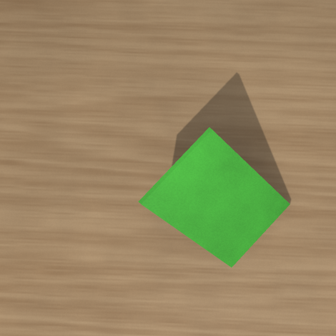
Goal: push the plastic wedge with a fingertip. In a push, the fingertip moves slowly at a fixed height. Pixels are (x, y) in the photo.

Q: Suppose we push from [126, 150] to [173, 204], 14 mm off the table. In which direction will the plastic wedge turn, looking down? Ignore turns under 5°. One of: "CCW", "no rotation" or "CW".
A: CCW
